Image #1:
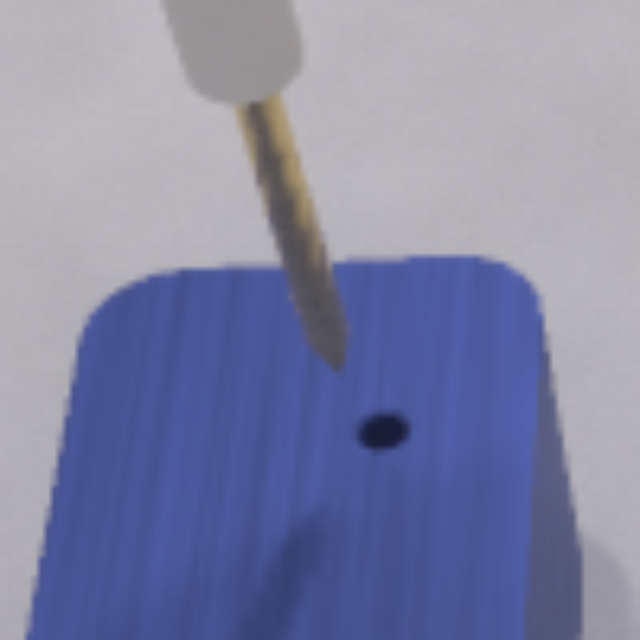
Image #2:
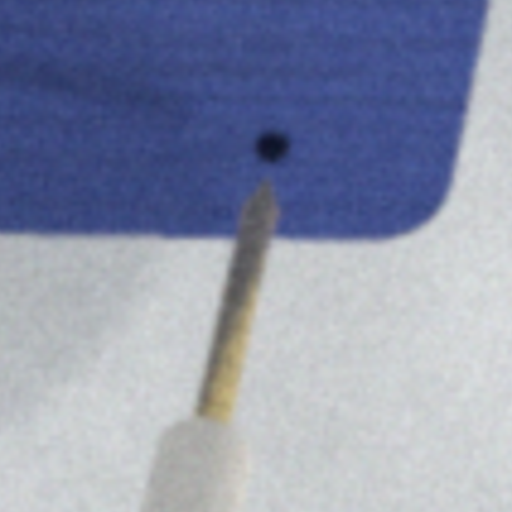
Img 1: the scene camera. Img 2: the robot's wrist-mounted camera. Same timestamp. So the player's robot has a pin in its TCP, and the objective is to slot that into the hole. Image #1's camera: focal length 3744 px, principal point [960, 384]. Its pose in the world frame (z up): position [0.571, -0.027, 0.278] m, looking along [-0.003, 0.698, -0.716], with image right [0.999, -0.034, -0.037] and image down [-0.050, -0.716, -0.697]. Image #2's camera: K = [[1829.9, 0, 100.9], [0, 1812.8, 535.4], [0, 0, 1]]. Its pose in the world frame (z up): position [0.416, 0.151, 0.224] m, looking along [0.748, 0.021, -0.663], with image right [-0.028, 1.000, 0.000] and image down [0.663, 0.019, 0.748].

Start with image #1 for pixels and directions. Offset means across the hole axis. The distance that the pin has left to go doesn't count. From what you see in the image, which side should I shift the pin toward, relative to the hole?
The right
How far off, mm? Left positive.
2.3 mm
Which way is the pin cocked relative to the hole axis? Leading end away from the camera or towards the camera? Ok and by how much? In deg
Away, 11°
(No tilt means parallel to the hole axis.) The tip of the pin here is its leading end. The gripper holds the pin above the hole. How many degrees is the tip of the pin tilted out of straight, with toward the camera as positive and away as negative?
-11°
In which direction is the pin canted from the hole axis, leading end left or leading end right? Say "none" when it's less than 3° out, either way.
none
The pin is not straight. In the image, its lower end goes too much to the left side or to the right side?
right
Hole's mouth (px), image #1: [382, 429]
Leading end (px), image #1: [338, 371]
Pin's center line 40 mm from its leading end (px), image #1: [238, 37]
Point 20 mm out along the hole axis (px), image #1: [342, 239]
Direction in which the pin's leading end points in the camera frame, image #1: [0.03, 0.54, 0.84]
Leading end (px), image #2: [267, 179]
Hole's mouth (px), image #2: [271, 149]
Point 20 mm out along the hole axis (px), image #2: [285, 277]
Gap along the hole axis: 7.7 mm
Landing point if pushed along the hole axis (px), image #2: [262, 132]
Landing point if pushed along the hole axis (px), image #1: [354, 442]
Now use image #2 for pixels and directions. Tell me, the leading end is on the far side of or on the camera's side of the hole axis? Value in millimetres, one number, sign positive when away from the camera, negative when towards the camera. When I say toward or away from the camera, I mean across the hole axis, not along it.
-2.2
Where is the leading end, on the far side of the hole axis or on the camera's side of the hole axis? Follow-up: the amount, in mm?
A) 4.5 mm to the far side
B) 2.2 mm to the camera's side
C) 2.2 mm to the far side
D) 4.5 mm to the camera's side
B
